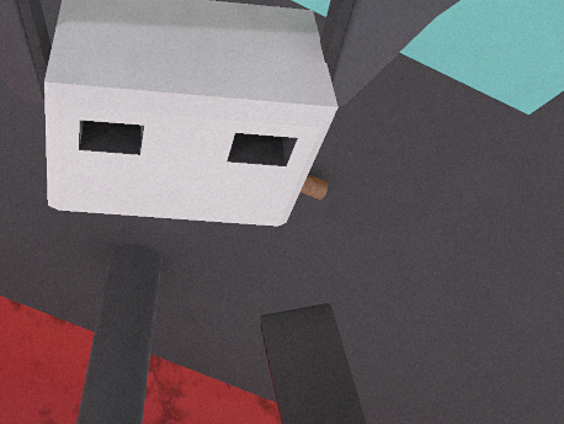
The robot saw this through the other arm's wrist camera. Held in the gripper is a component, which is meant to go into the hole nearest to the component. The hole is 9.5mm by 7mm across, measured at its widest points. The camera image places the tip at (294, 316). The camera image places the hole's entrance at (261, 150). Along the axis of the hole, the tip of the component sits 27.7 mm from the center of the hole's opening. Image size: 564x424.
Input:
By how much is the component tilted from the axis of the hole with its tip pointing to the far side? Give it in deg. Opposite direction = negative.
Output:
-8

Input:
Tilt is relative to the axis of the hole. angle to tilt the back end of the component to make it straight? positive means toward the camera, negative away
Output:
+8°

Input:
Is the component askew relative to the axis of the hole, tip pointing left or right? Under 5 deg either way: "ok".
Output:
left

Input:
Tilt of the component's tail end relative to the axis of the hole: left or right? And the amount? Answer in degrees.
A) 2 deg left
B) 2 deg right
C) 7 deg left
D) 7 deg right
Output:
D

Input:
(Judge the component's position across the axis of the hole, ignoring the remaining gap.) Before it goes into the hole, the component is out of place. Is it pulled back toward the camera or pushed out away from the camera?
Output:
Pulled back

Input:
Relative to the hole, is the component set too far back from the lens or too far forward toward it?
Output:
Too far forward toward the lens, 3.3 mm.

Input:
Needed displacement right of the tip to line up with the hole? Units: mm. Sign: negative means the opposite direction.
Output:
-1.4

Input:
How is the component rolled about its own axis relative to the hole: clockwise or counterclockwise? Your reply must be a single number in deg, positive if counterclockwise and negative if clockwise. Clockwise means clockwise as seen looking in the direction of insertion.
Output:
15

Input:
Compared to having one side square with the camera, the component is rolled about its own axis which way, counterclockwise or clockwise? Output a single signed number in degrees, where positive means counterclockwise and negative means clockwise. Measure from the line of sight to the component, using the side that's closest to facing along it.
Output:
-5
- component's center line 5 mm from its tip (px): (306, 361)
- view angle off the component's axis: 74 deg
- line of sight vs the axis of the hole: 52 deg
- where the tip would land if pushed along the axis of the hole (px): (268, 135)
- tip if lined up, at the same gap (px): (284, 328)
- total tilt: 10 deg
